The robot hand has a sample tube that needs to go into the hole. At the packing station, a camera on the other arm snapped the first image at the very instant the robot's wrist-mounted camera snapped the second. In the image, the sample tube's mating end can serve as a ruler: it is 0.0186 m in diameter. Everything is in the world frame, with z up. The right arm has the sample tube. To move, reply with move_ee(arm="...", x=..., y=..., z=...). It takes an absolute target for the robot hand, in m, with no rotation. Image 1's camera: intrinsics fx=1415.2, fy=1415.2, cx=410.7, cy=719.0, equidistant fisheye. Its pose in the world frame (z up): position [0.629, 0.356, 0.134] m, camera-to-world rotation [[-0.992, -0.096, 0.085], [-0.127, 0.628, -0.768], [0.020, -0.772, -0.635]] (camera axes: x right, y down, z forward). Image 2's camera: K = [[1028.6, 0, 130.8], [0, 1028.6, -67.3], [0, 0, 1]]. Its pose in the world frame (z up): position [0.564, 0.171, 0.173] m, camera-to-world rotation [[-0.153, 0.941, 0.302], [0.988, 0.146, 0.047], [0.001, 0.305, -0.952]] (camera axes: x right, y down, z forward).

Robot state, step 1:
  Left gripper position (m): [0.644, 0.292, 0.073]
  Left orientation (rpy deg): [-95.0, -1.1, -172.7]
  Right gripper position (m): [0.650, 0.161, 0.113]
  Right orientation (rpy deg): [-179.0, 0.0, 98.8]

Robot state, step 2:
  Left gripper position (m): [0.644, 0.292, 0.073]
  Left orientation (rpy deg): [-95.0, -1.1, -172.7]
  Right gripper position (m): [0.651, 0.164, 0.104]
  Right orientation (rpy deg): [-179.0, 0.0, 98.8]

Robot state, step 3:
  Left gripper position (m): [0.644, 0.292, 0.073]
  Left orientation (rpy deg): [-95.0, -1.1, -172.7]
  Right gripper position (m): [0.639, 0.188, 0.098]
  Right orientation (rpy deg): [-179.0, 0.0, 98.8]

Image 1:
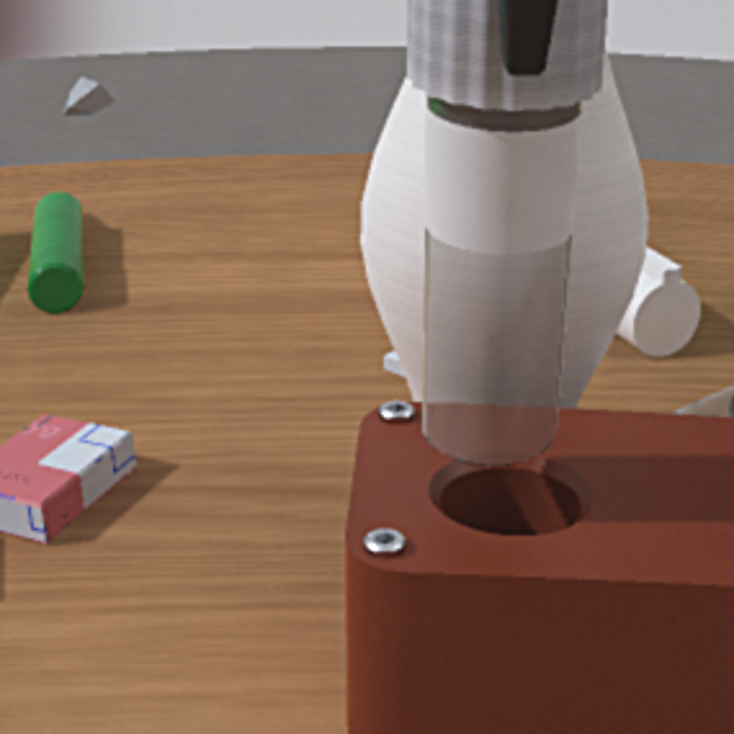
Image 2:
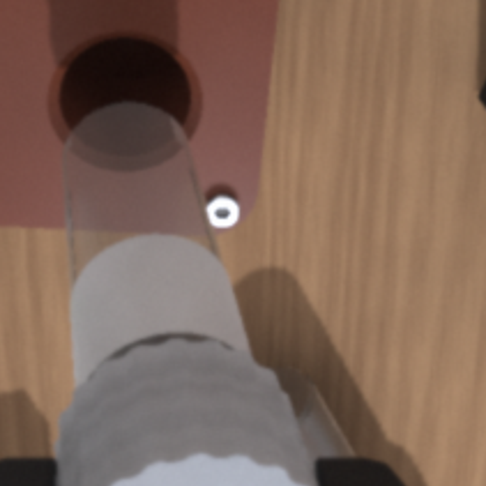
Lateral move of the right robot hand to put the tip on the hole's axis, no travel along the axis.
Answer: move_ee(arm="right", x=0.635, y=0.187, z=0.098)

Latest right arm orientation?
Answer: [-179.0, 0.0, 98.8]

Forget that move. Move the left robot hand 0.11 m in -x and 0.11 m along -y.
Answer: move_ee(arm="left", x=0.534, y=0.182, z=0.073)

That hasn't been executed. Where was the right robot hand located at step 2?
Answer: [0.651, 0.164, 0.104]
